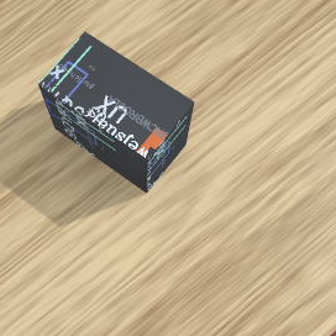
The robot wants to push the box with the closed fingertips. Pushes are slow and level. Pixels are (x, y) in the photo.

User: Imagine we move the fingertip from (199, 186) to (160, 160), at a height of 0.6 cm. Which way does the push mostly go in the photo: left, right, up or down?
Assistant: left

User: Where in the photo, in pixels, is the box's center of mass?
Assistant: (117, 116)

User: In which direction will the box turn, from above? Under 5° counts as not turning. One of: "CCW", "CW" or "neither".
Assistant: neither
